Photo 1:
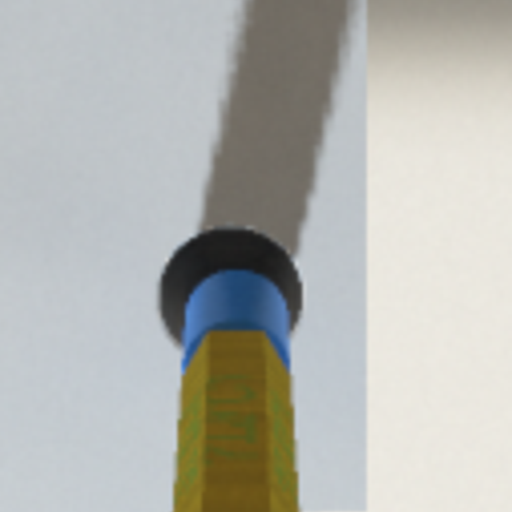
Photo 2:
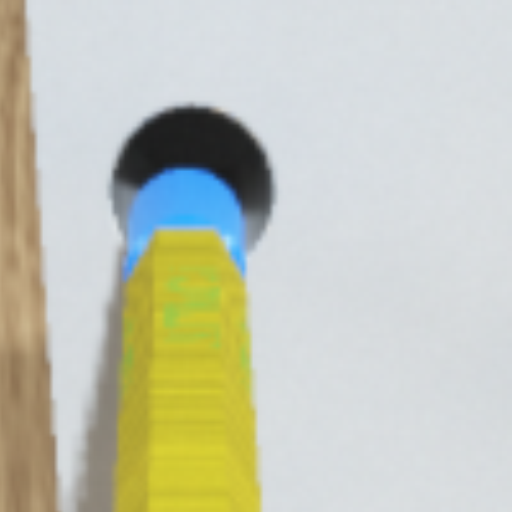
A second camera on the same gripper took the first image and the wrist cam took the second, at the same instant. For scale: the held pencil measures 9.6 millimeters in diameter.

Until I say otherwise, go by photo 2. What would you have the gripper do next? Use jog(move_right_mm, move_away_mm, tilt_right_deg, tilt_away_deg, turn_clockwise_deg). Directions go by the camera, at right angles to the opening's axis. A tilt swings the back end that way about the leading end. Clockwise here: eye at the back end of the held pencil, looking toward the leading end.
jog(0.5, -0.6, 0, 0, 0)
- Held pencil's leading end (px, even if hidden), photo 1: (236, 315)
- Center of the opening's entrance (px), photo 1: (230, 298)
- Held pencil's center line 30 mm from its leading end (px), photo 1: (236, 449)
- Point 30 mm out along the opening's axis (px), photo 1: (231, 423)
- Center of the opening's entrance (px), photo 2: (192, 195)
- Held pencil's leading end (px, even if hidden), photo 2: (185, 225)
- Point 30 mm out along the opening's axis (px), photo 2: (192, 312)
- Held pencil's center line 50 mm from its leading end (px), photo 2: (187, 448)
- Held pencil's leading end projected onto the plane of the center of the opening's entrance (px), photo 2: (185, 202)
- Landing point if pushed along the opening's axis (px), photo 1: (236, 292)
